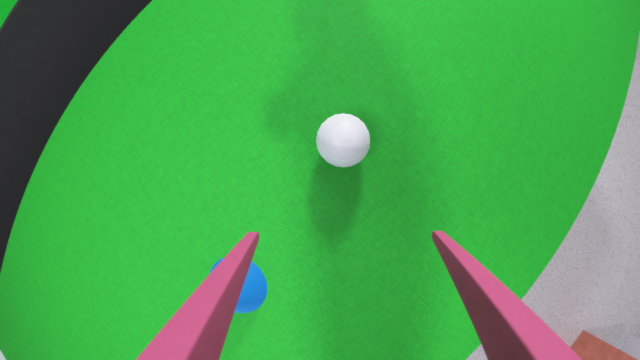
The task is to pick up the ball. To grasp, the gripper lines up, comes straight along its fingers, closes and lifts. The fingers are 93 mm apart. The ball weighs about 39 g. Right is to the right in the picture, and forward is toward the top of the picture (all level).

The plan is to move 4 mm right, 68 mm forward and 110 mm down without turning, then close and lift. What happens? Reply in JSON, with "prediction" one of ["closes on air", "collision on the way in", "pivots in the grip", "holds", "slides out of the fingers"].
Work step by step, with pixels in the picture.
Open fingertips: (292, 141) and (393, 141)
Their height above the table: 29 mm
Way in: clear.
The fingers overlap it by 21 mm from their tips.
Width at the pads: 48 mm
Once gripped, the pads press on it about 15° from head-on.
Weight: about 39 g
Center of mass: (343, 140)
The pads can hold that.
Answer: {"prediction": "holds"}

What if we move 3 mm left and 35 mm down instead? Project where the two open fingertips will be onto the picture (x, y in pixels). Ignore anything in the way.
(267, 226) and (409, 226)

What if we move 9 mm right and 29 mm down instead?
(284, 227) and (429, 226)

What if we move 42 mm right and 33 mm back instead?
(338, 295) and (490, 283)

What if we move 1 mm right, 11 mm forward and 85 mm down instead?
(284, 205) and (396, 204)

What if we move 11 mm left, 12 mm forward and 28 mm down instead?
(253, 208) and (400, 209)

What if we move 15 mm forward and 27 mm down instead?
(269, 204) and (417, 203)

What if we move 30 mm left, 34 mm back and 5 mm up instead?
(207, 292) and (377, 299)

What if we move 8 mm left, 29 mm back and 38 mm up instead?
(222, 314) and (439, 314)
